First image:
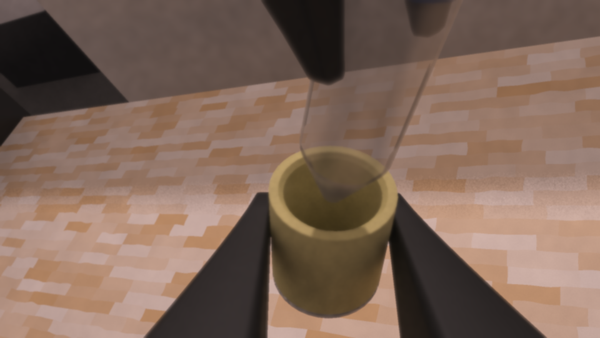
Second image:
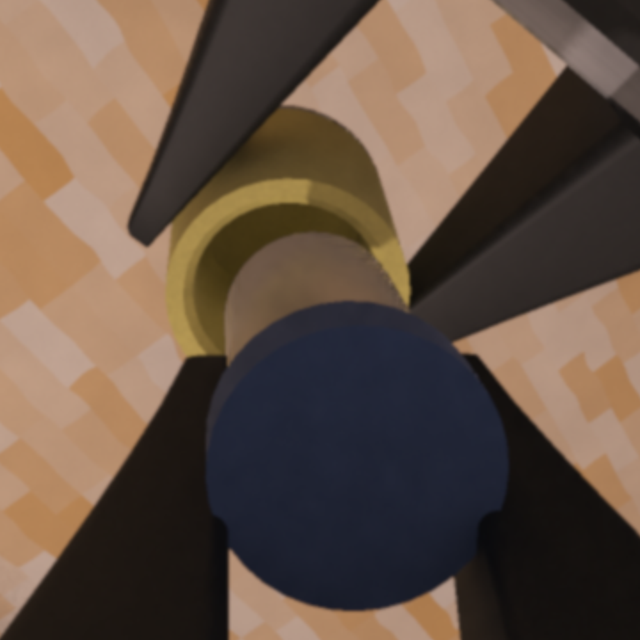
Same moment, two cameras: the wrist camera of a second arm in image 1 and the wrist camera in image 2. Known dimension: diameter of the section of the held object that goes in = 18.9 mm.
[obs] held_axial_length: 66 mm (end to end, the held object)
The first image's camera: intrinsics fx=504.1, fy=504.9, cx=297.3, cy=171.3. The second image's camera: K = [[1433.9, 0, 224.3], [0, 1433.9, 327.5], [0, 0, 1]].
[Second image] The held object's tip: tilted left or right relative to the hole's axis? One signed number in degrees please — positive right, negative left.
-2
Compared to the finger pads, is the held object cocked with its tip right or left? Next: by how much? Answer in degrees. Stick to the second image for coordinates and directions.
Left, 1°
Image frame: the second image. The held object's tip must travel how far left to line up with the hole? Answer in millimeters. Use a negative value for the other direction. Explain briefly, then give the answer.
Tip at (302, 284), hole at (287, 295)
Gap along the axis ≈ 1.0 mm
Pushed straight in, it lands at (302, 281)
Its miss has a component of 16.2 px right
Scale that way ≈ 8.33 px/mm
Offset = 16.2 / 8.33 = 1.9 mm
Answer: 1.9
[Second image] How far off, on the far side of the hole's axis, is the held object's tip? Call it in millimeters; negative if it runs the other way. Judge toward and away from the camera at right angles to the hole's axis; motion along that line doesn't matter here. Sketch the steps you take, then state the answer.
The second image: tip at (302, 284), hole at (287, 295)
The first image: tip at (332, 193), hole at (332, 189)
Let g be the gap along the axis, d the offset away from the second image's camera, and s the offset to the right in the second image
s ≈ 1.9 mm
In the second image it looks -1.1 mm out along the axis: 0.39 g + 0.92 d - 0.01 s = -1.1
In the first image it looks -1.1 mm out along the axis: 0.69 g + 0.45 d - 0.57 s = -1.1
Solving: g = 1.0 mm, d = -1.6 mm
Answer: -1.6
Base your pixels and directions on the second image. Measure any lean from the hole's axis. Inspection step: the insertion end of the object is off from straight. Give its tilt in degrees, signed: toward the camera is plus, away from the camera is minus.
-10°
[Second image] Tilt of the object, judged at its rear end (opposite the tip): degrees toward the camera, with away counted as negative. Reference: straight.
10°
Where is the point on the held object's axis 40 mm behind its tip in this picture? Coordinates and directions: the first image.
(374, 54)
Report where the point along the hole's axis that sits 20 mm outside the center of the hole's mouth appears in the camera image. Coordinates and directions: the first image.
(338, 120)
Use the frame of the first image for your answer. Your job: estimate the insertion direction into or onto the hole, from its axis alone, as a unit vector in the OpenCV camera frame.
[-0.01, 0.71, 0.70]
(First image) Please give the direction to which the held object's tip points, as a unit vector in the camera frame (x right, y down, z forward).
[-0.11, 0.59, 0.80]
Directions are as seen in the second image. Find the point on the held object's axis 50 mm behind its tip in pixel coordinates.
(338, 409)
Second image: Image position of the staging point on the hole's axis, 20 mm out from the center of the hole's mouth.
(294, 367)
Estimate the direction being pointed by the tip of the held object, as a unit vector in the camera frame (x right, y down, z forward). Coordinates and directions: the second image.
[-0.01, -0.24, 0.97]
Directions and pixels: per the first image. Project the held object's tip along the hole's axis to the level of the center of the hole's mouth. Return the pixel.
(332, 196)
